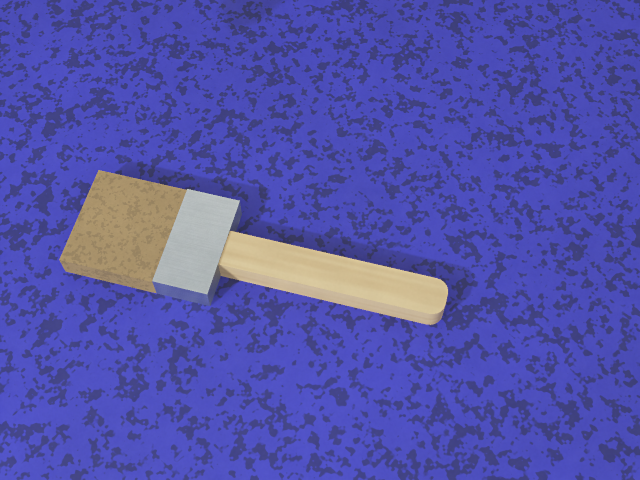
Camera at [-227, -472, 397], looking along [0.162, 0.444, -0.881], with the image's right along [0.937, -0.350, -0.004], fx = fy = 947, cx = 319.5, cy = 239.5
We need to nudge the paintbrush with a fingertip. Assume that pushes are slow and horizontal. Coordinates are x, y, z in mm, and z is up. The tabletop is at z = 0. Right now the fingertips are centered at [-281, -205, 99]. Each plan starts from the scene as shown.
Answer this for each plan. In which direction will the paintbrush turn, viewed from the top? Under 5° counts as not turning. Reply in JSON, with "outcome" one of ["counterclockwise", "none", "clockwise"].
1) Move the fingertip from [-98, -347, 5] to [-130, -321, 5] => {"outcome": "none"}
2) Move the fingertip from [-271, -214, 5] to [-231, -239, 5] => {"outcome": "none"}
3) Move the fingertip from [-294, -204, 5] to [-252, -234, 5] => {"outcome": "none"}
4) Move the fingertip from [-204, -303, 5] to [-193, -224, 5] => {"outcome": "counterclockwise"}
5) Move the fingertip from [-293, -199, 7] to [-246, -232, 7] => {"outcome": "none"}
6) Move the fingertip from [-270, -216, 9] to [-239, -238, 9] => {"outcome": "none"}
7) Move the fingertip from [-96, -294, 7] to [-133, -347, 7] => {"outcome": "clockwise"}
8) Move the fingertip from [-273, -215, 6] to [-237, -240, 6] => {"outcome": "none"}
